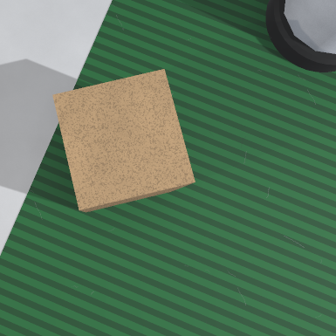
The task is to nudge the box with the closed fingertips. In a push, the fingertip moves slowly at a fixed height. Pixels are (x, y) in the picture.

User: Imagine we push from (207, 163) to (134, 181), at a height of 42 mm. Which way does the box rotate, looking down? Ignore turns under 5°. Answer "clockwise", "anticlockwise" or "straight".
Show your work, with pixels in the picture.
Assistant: In the picture, it goes mostly left.
The center of mass is at (120, 150).
The push's line passes below the center of mass.
Pushing left, below the center of mass, turns it clockwise.
Answer: clockwise
